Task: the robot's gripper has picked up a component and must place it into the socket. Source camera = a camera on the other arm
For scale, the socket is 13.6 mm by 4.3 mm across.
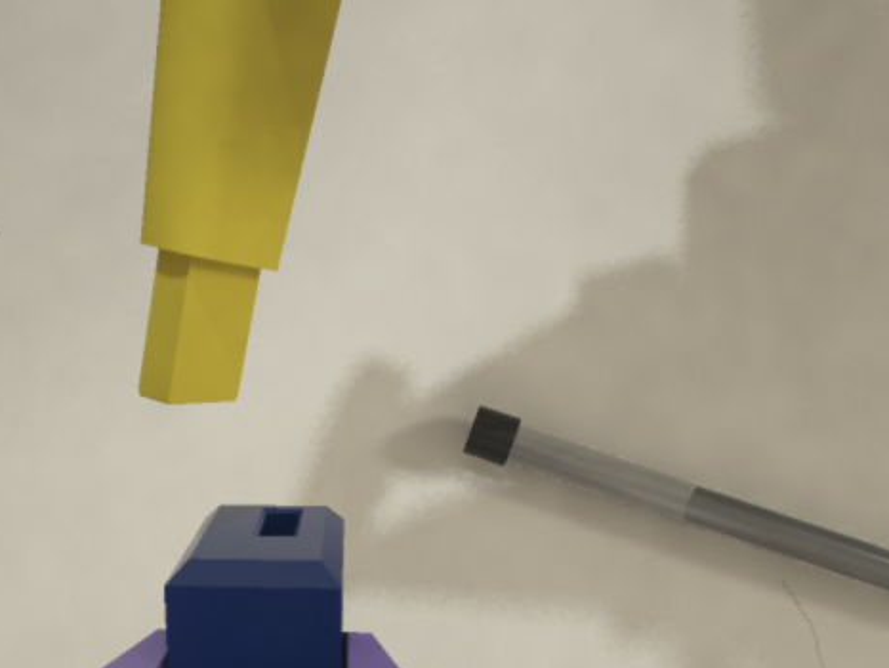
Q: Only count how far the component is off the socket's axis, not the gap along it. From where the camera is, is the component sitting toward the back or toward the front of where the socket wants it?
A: front

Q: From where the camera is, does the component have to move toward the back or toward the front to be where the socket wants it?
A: back

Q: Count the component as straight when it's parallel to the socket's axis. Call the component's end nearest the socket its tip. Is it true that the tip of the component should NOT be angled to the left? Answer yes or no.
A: yes

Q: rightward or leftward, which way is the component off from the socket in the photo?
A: leftward

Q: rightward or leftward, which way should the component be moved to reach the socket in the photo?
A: rightward

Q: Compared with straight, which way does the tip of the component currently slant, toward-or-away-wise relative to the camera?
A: Away from the camera

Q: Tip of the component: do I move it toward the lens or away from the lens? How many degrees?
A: Toward the lens, 2°

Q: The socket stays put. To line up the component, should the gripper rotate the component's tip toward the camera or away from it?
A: Rotate the tip 2° toward the camera.
